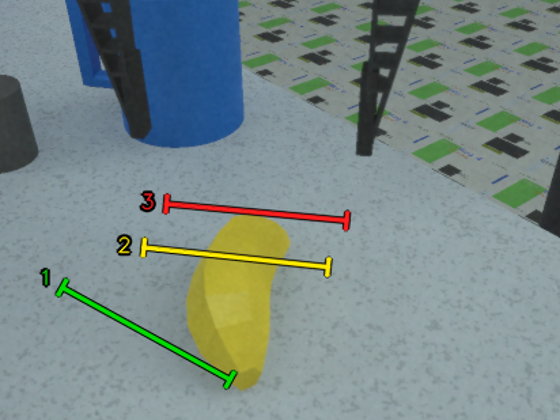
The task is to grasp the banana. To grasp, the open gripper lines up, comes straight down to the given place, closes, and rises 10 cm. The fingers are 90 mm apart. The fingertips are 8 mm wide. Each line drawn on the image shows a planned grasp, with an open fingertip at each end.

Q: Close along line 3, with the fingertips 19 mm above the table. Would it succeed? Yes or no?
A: No
